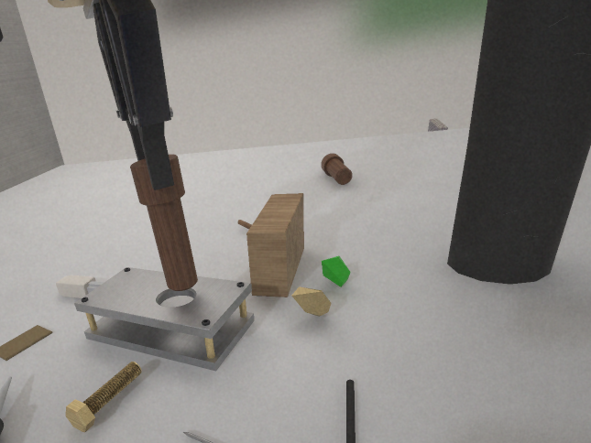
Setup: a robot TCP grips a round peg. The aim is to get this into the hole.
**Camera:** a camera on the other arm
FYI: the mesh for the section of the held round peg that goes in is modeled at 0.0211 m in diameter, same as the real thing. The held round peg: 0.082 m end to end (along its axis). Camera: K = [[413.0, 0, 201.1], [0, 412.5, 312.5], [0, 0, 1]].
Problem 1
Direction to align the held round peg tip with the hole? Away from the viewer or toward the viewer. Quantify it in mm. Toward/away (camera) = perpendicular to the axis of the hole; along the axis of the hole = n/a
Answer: Toward, 1 mm
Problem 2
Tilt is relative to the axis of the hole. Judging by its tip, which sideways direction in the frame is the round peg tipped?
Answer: Right
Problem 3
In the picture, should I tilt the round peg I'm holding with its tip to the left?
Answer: Yes
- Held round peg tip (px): [183, 284]
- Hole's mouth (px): [176, 296]
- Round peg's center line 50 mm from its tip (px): [166, 213]
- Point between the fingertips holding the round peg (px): [157, 181]
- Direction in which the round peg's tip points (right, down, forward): [0.18, 0.84, 0.51]
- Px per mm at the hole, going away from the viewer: 0.7
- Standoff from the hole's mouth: 7 mm
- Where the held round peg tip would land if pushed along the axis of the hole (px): [184, 294]
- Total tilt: 3 deg
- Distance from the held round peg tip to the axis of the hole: 6 mm
